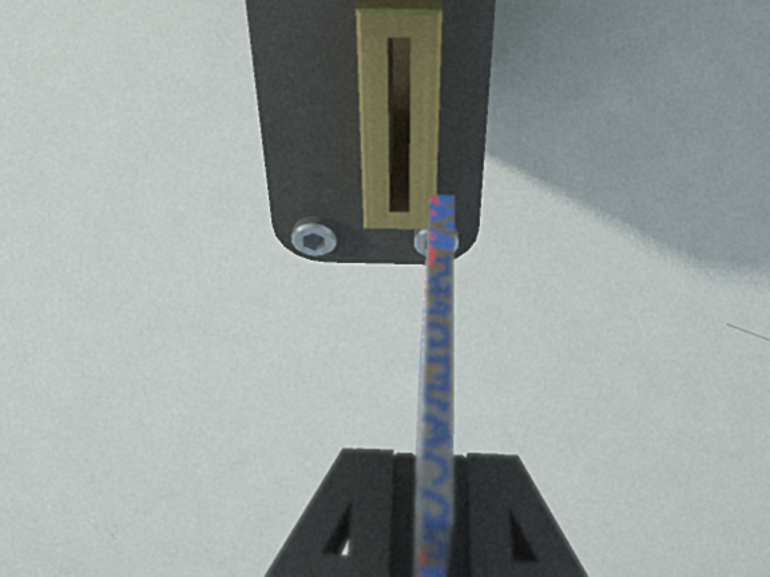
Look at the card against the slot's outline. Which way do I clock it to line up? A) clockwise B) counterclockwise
B

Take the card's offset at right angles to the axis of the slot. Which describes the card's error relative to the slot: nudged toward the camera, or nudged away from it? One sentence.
It's nudged away from the camera.

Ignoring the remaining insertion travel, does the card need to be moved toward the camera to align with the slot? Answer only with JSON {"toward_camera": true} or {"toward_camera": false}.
{"toward_camera": true}

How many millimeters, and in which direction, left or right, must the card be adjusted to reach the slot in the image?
4.2 mm, left
